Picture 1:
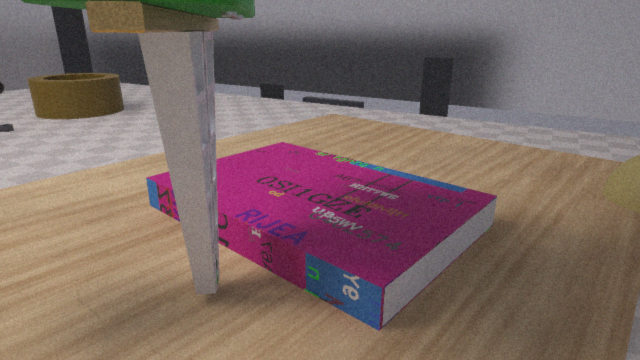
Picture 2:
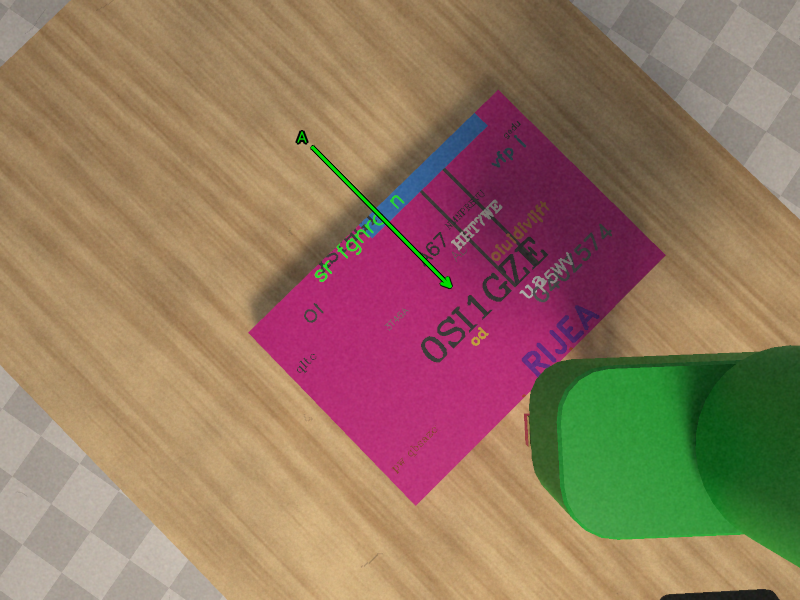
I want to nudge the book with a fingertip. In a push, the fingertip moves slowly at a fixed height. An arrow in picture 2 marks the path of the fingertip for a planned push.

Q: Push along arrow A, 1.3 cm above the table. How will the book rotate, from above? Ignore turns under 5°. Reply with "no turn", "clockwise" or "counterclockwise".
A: no turn
